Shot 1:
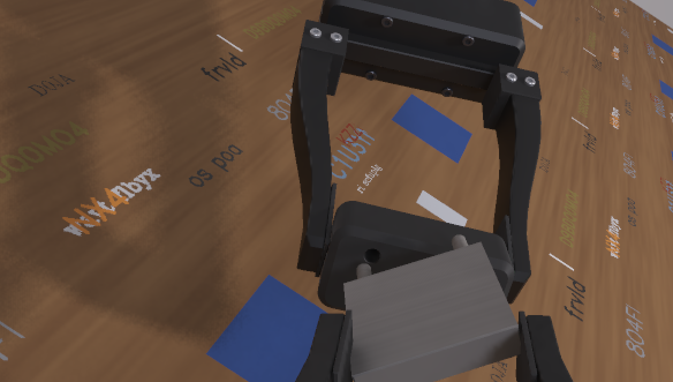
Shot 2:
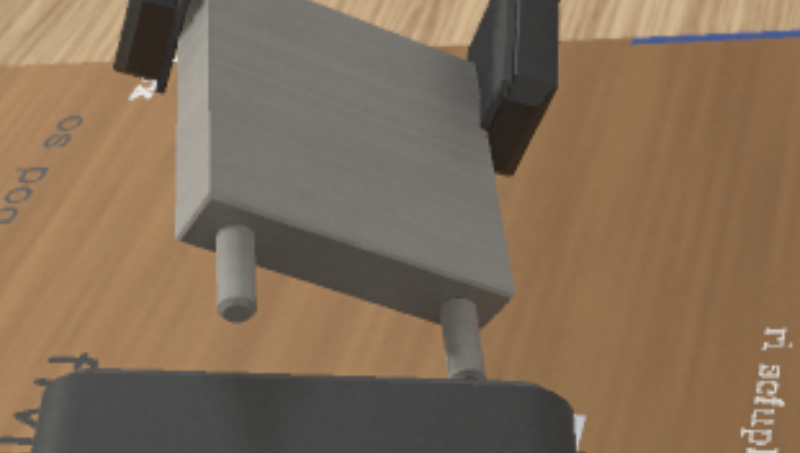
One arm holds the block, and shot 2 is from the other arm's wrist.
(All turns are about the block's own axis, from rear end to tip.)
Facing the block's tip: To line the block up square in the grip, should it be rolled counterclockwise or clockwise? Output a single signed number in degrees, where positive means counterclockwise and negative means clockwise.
14

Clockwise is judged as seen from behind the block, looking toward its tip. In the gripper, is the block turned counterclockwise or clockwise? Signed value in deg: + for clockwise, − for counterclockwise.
-14

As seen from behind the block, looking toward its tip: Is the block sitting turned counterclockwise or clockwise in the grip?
counterclockwise
